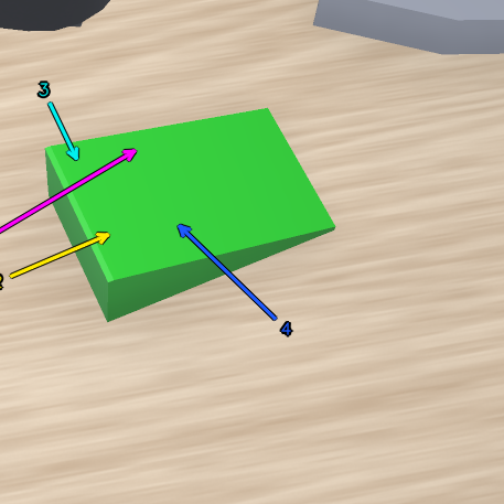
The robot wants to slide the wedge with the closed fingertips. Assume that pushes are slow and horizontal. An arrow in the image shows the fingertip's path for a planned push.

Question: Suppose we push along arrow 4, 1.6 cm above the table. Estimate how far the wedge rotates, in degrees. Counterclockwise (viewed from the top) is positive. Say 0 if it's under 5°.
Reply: 0
